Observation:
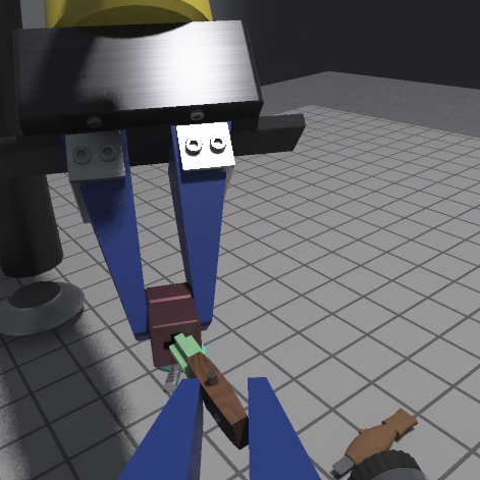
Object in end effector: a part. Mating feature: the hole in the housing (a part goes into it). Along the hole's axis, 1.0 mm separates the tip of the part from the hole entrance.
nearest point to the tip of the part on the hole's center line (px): (177, 346)
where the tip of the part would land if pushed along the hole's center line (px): (180, 341)
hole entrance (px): (177, 344)
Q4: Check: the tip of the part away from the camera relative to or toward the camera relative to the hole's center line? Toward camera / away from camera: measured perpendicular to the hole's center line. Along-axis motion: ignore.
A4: toward
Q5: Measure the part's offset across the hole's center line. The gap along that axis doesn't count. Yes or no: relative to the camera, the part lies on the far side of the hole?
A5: No
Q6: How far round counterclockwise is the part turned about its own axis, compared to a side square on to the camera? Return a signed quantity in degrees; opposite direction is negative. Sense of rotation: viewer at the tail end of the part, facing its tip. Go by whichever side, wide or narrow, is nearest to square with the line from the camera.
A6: -12
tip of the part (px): (180, 343)
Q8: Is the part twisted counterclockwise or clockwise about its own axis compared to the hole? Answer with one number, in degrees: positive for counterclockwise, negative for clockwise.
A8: 12
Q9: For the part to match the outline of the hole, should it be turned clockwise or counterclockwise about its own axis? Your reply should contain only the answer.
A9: clockwise
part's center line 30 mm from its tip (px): (226, 408)
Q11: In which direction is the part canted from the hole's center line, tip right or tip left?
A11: left
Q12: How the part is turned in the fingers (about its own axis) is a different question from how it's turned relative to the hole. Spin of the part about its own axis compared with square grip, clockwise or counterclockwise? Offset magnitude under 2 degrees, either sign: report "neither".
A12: counterclockwise
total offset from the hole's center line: 1.4 mm
